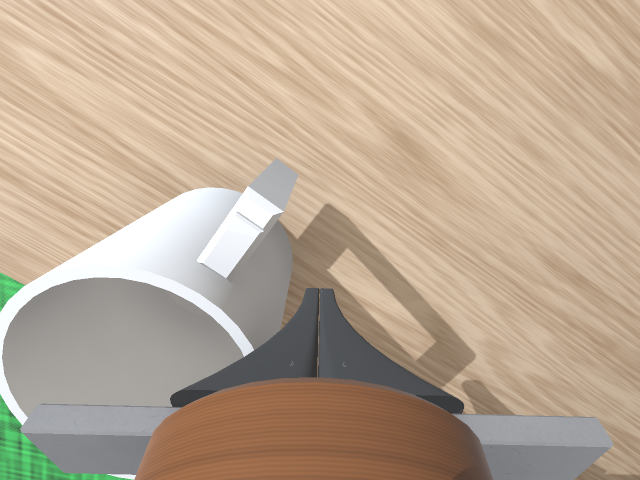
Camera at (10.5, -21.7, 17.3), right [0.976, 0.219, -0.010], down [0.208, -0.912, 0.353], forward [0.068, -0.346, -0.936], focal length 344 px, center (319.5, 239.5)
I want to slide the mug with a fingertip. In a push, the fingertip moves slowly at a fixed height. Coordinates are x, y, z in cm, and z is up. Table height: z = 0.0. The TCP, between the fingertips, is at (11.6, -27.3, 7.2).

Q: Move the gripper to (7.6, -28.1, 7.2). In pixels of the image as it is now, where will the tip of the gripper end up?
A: (196, 289)

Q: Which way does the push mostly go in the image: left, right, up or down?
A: left

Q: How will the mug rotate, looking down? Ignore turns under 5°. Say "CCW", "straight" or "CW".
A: CCW

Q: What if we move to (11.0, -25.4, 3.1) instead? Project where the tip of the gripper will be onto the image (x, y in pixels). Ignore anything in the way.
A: (315, 201)

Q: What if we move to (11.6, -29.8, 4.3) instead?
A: (307, 309)

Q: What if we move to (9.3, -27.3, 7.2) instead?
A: (249, 279)

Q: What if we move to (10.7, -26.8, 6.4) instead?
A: (296, 262)
